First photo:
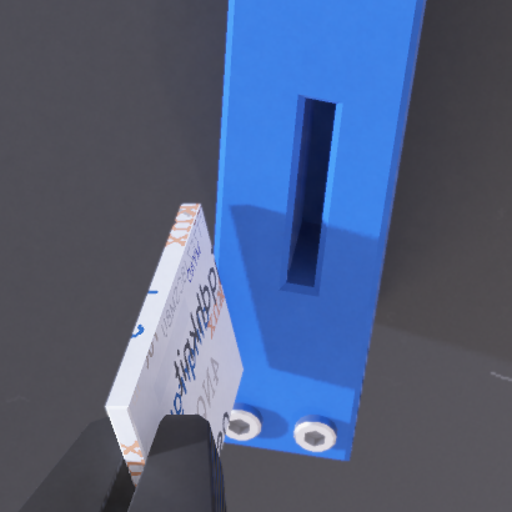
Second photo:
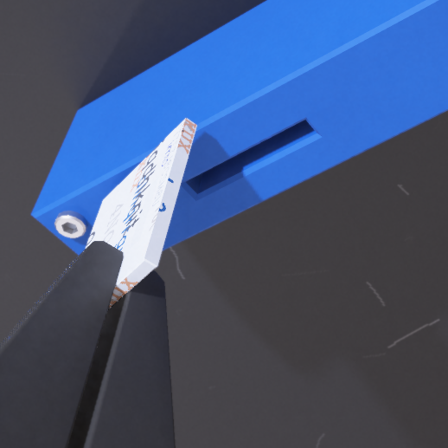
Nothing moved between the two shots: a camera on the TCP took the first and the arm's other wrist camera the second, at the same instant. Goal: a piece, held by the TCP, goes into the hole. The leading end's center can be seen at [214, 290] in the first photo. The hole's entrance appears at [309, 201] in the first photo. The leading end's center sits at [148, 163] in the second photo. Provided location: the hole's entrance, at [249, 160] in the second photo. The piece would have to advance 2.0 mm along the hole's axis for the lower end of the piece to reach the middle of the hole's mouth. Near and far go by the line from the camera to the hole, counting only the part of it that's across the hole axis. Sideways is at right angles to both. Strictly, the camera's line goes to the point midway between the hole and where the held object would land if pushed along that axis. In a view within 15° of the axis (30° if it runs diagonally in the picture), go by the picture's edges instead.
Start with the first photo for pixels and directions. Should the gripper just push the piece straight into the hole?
No. Twist the piece 14° clockwise, as seen from its tail end. Shift the piece 7.2 mm right and 14.4 mm towards the camera. Then guide it straight in.
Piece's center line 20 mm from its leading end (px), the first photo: [175, 411]
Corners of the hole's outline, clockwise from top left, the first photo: [304, 101], [335, 107], [313, 291], [285, 286]
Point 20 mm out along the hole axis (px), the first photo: [278, 318]
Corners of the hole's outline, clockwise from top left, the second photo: [184, 184], [305, 122], [316, 135], [196, 196]
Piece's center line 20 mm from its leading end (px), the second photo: [121, 247]
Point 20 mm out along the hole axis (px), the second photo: [232, 243]
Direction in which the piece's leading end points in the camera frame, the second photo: [0.00, -0.67, 0.75]
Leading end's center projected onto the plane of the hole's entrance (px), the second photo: [151, 155]
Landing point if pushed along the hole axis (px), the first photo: [217, 279]
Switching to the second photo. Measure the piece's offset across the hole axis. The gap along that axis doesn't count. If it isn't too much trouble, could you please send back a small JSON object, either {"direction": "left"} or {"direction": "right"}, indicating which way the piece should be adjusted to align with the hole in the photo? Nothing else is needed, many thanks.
{"direction": "right"}
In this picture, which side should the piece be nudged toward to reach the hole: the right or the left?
It should be nudged toward the right.
